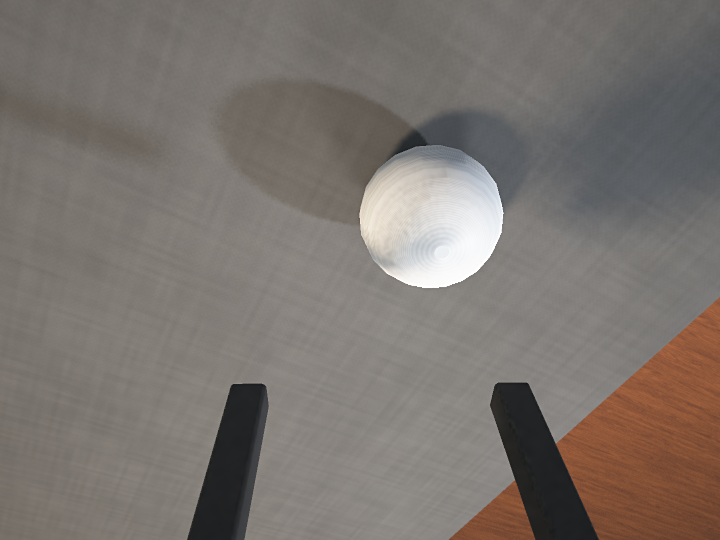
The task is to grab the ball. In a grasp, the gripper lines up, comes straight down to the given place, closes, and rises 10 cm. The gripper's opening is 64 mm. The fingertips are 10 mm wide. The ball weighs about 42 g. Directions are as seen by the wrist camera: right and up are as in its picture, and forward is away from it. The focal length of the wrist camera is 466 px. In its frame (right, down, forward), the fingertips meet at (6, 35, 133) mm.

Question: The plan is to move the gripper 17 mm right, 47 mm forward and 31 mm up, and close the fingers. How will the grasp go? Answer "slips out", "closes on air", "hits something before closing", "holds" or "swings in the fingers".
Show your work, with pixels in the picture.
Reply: Open fingertips: (335, 281) and (500, 281)
Their height above the table: 29 mm
Way in: clear.
The fingers overlap it by 12 mm from their tips.
They meet a corner or a slope.
That's too steep for friction to hold.
Answer: slips out
